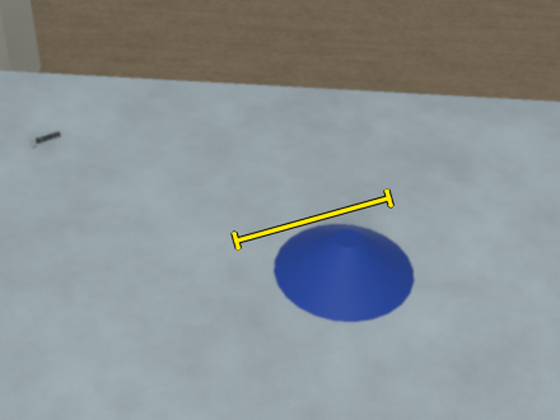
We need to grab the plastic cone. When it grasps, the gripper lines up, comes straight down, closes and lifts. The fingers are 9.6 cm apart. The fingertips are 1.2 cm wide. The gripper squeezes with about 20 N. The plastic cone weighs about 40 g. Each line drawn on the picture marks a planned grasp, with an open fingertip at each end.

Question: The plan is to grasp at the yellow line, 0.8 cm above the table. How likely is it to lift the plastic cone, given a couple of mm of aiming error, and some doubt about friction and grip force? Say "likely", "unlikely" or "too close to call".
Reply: unlikely
